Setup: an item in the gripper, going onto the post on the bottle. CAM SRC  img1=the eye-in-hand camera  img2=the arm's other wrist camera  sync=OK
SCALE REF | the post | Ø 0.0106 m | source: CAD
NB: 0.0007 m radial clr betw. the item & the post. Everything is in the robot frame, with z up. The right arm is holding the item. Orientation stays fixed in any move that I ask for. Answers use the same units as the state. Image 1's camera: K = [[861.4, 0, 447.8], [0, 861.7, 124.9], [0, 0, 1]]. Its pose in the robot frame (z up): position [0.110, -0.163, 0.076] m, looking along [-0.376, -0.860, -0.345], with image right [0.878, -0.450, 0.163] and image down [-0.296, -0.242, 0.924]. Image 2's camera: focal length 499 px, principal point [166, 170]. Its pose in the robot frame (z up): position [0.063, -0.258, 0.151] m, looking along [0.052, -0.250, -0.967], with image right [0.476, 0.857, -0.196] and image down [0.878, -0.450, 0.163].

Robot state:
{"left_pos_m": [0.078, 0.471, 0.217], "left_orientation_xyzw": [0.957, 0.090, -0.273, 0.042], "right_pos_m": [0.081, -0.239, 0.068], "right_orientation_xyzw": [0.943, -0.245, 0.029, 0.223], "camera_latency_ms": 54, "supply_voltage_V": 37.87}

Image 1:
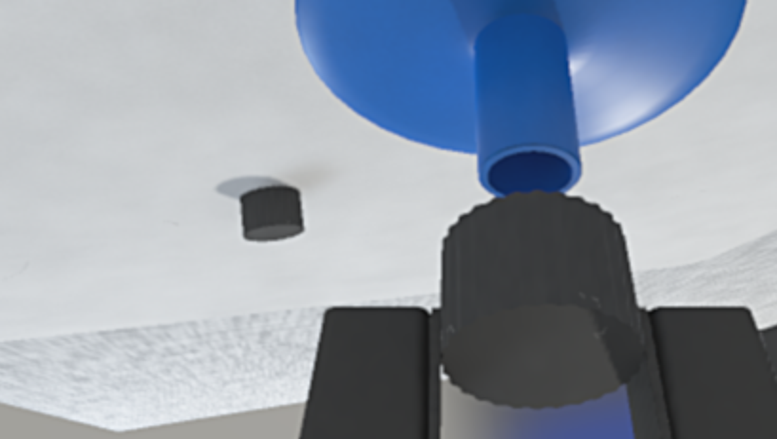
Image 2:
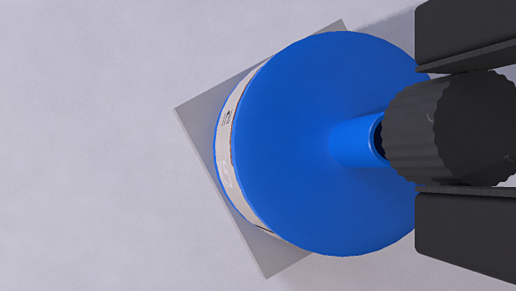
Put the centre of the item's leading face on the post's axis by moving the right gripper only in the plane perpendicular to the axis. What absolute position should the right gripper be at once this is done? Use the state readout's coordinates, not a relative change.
[0.081, -0.239, 0.068]
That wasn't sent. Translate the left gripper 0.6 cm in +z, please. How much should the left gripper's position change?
[0.000, 0.000, 0.006]
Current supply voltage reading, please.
37.87 V
